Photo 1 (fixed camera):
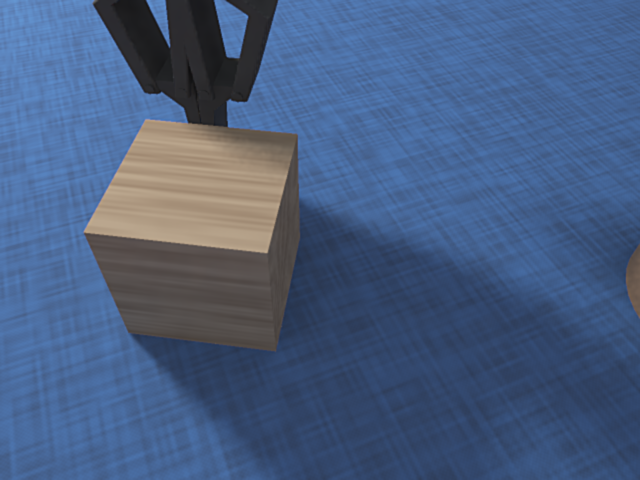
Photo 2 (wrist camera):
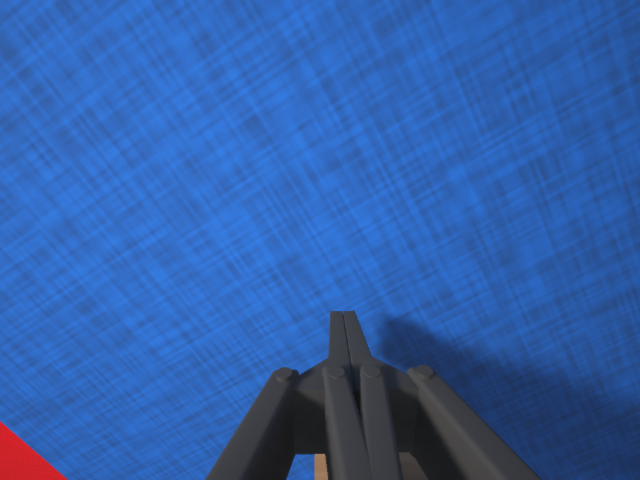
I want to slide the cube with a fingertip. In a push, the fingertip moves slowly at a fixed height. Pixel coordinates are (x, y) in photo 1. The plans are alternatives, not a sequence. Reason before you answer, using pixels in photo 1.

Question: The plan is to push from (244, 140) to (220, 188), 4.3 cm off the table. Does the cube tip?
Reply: Center of mass: (211, 235)
The push is 4.3 cm up, and the edge of the base is 3.2 cm past the center of mass.
Tipping takes table friction over about 0.7, and most tables have less.
Answer: No.

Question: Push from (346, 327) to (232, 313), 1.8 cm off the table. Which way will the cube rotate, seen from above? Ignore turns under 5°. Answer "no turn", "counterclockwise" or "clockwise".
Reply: Center of mass: (211, 235)
Looking along the push, its line passes 2.7 cm left of the center of mass.
Pushing on the left turns it clockwise.
Answer: clockwise
